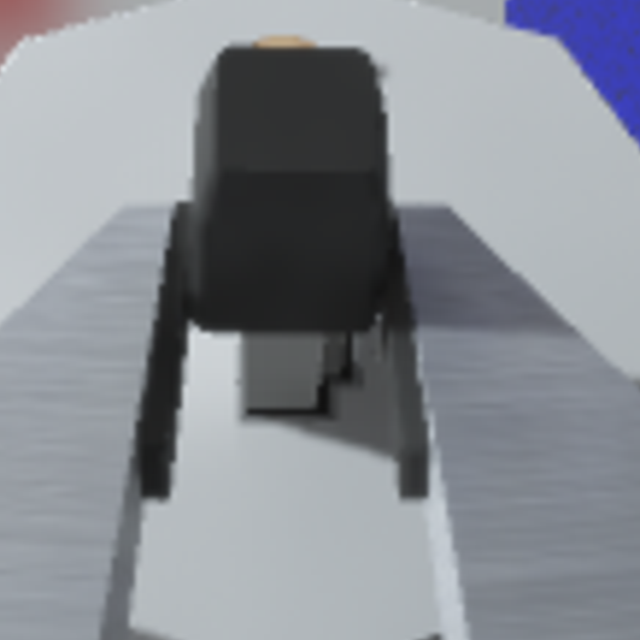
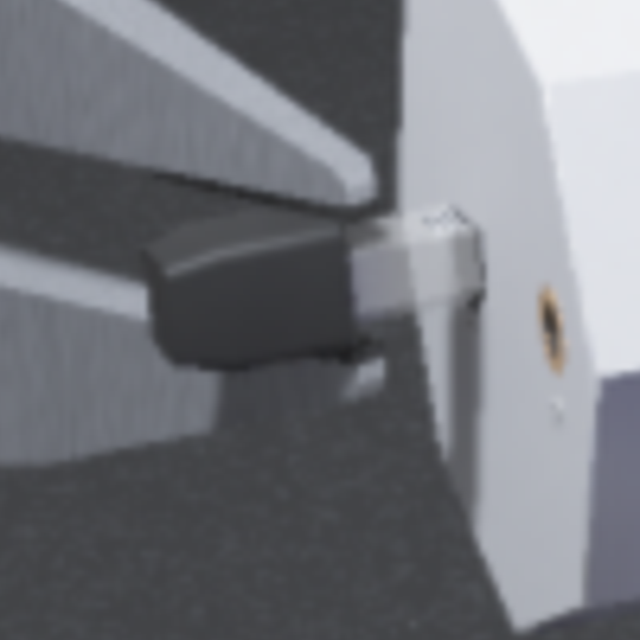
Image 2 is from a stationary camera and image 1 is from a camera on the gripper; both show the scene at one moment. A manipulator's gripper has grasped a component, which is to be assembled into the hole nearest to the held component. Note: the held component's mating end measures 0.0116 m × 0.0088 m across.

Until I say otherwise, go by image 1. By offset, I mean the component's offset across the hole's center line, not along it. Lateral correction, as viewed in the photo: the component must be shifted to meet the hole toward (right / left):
Right
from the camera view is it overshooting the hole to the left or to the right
to the left
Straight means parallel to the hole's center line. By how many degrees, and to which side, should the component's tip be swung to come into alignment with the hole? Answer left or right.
2 degrees, right
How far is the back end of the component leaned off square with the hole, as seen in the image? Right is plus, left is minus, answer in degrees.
2°
